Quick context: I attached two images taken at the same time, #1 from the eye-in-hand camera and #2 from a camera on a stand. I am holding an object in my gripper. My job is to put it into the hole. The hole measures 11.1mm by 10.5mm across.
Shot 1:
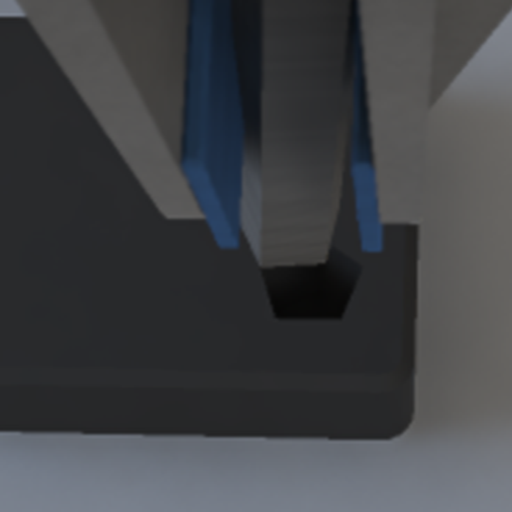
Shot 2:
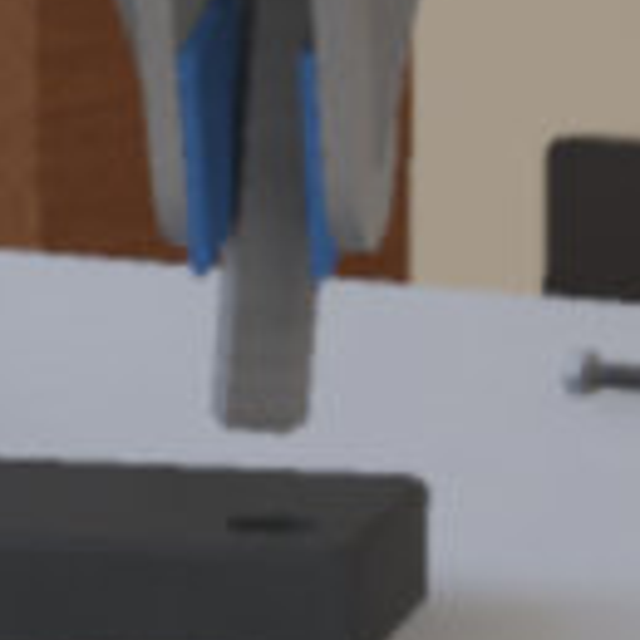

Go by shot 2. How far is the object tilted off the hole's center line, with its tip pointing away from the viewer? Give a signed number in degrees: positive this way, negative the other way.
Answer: 5.0

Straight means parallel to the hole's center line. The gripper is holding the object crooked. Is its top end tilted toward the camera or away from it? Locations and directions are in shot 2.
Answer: toward

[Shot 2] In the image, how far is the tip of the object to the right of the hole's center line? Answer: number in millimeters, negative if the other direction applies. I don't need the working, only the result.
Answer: -1.5

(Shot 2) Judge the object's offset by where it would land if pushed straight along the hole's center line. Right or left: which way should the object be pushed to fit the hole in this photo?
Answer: It should be pushed to the right.

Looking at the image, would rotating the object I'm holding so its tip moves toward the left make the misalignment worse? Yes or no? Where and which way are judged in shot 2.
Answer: Yes

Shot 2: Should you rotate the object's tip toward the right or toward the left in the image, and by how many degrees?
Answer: Toward the right, 4.1°

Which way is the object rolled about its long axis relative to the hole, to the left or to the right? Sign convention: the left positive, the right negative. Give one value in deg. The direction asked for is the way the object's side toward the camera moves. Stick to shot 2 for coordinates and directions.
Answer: -8.2

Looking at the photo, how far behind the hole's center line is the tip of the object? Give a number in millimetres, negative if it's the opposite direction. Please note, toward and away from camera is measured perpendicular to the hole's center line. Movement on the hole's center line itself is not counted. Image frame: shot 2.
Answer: 0.3

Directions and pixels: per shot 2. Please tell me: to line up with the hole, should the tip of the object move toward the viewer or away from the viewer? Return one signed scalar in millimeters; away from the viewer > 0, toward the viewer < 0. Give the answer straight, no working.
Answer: -0.3
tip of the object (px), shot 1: [289, 225]
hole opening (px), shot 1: [310, 280]
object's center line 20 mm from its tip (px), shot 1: [293, 119]
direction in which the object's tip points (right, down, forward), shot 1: [-0.09, 0.38, 0.92]
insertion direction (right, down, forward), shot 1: [0.00, 0.45, 0.89]
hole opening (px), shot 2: [272, 524]
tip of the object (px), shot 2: [258, 422]
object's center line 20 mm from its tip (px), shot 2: [272, 232]
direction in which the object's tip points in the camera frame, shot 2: [-0.08, 0.93, 0.36]
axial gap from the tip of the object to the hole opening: 10.7 mm
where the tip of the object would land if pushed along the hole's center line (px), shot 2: [257, 523]
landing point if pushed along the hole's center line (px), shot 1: [295, 279]

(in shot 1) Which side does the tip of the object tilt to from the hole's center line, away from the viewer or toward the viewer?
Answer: away

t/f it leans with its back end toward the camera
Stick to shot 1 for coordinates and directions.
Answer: true
